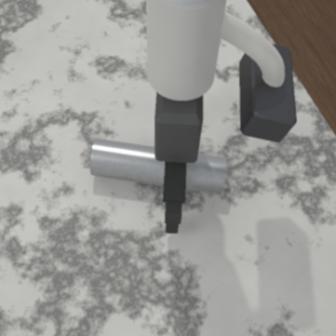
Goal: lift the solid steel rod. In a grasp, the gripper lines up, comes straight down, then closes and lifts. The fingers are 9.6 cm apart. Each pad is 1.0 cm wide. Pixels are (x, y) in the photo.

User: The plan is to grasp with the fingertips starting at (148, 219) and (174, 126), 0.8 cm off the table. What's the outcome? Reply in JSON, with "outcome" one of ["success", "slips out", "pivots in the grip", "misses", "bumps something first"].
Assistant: {"outcome": "success"}
